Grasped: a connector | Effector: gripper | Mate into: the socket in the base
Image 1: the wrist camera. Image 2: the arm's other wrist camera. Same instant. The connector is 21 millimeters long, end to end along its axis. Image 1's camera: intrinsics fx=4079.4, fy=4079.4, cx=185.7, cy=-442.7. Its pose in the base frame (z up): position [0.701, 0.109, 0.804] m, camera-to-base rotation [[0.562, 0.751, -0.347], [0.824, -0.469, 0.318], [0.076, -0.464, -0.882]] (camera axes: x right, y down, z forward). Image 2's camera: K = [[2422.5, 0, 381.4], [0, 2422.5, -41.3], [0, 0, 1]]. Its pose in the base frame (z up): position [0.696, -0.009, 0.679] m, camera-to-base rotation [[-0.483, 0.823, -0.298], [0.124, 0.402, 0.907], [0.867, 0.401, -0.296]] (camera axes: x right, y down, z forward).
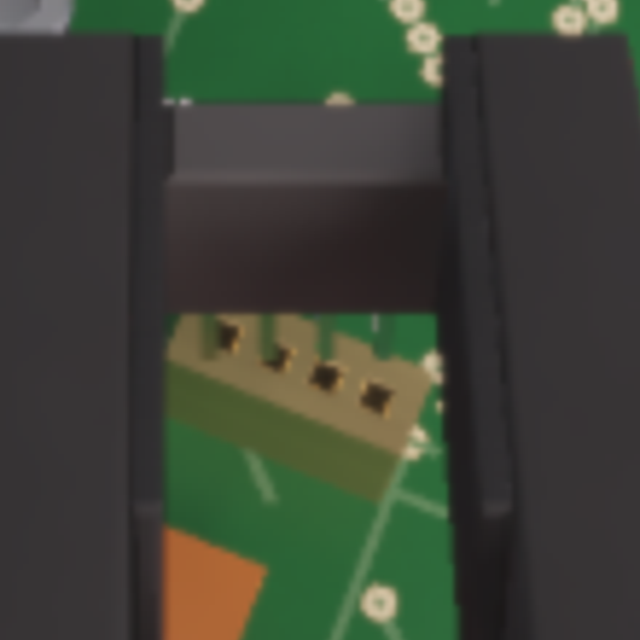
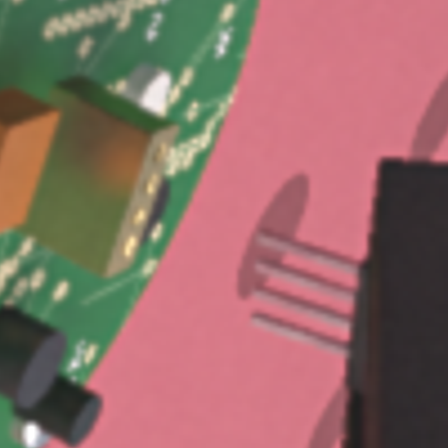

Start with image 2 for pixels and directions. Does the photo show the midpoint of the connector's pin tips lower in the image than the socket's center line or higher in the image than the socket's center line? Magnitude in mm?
lower, 1.0 mm
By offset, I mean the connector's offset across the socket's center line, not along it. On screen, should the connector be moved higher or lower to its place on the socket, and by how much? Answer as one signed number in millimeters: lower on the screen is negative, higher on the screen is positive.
+1.0 mm
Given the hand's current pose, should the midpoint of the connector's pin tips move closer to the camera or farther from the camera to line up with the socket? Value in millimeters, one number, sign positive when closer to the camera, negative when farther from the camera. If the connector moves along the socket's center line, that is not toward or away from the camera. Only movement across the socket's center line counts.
-2.9
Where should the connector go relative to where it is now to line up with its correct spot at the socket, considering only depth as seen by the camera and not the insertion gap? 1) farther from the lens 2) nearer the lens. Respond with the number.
1
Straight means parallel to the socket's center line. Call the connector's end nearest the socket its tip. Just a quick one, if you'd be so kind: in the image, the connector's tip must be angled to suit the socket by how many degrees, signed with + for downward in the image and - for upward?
-8°
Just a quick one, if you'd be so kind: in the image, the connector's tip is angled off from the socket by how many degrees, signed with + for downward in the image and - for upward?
+8°
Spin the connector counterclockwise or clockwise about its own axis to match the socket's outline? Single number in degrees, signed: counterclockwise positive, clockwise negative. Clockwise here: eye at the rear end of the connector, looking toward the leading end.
-21
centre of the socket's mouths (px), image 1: (299, 365)
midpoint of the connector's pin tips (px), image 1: (295, 352)
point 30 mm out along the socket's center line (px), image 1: (375, 148)
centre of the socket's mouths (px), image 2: (142, 201)
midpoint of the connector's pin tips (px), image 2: (256, 276)
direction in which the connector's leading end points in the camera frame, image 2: [-0.93, -0.28, 0.24]
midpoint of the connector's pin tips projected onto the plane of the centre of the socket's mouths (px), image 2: (123, 208)
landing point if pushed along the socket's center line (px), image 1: (271, 423)
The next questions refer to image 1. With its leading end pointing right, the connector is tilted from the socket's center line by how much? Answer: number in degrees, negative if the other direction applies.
+6
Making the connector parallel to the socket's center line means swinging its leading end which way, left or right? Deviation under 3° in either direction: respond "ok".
left
